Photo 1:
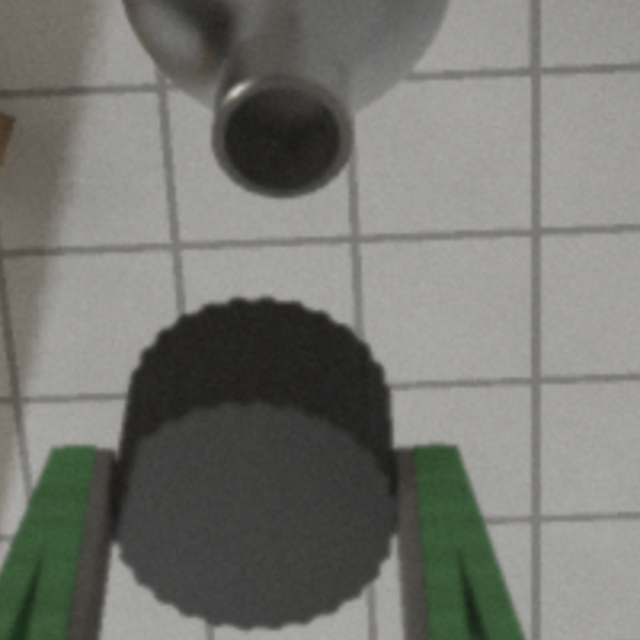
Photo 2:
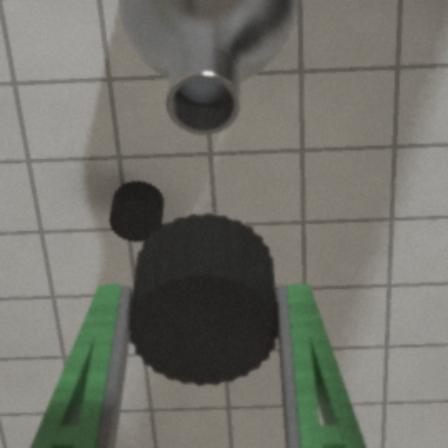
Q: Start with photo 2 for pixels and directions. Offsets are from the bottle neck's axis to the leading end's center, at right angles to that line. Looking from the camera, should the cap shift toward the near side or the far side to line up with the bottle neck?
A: Near side
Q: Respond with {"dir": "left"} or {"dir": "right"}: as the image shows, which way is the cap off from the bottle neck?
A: {"dir": "right"}
